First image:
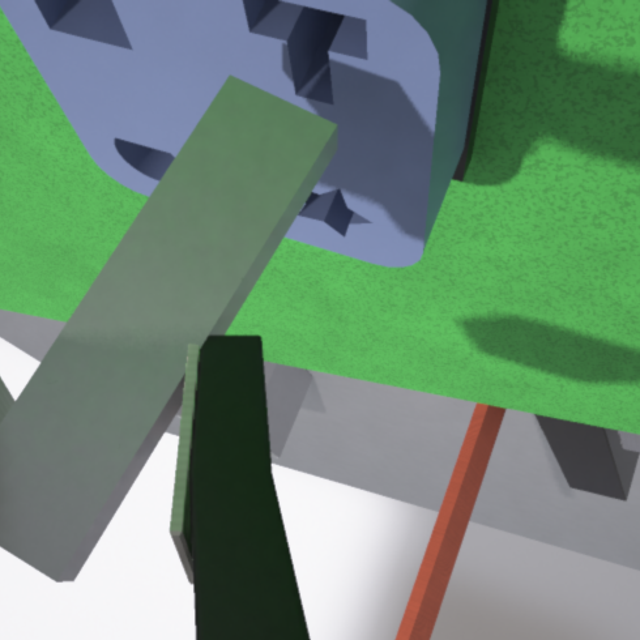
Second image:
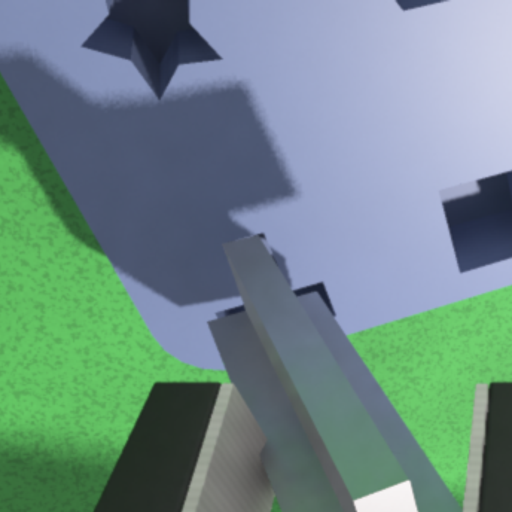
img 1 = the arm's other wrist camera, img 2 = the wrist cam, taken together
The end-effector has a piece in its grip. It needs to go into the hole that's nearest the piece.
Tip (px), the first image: (287, 134)
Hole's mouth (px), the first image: (308, 56)
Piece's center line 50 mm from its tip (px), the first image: (130, 384)
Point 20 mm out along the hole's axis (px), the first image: (262, 152)
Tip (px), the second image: (257, 290)
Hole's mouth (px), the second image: (265, 286)
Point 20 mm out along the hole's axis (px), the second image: (275, 339)
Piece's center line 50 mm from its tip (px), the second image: (332, 429)
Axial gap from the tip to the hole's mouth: 11.8 mm
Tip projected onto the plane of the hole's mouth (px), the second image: (252, 261)
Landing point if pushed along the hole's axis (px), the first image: (312, 80)

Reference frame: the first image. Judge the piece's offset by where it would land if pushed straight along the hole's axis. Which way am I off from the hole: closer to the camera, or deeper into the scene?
Deeper into the scene.

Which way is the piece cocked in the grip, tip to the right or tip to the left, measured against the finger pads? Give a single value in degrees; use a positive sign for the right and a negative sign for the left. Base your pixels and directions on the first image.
30

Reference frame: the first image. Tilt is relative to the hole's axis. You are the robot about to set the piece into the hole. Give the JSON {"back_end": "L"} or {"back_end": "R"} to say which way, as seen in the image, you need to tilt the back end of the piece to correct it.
{"back_end": "R"}

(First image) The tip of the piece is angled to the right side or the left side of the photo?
It is angled to the right side.

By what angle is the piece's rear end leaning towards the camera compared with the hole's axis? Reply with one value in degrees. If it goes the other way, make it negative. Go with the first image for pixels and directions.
-6

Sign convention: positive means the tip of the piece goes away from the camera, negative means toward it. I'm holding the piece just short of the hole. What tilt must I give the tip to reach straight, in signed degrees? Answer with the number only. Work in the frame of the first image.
6

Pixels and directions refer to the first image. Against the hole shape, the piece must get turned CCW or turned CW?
CCW
